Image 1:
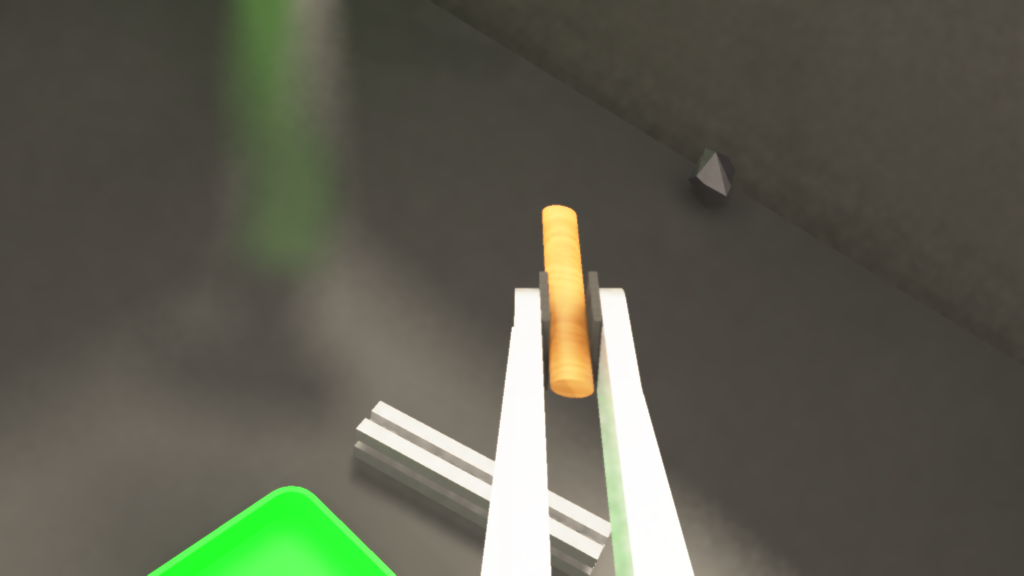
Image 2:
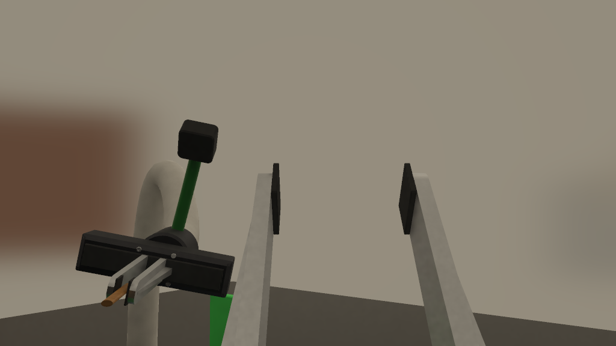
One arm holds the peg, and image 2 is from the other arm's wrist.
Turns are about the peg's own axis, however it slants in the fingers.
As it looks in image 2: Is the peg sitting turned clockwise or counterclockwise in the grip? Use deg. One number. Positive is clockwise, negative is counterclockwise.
-11
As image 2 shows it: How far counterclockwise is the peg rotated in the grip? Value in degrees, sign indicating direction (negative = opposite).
+11
